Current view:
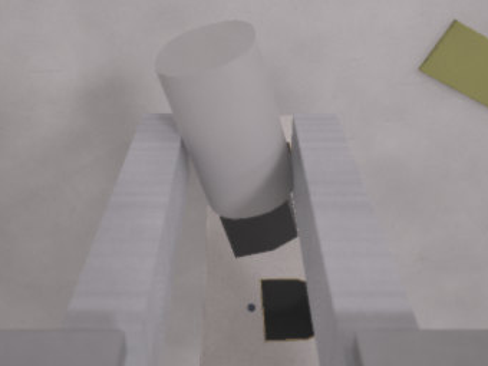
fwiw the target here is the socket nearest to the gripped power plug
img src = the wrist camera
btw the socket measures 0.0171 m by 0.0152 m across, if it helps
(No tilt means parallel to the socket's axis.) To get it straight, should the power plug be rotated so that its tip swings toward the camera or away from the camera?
Toward the camera
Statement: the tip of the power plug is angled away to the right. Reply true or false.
true
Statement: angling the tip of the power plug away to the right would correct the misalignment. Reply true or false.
false
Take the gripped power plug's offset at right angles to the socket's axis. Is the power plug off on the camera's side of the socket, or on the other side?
the other side
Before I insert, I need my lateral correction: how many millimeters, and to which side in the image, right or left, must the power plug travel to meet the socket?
7.8 mm, right
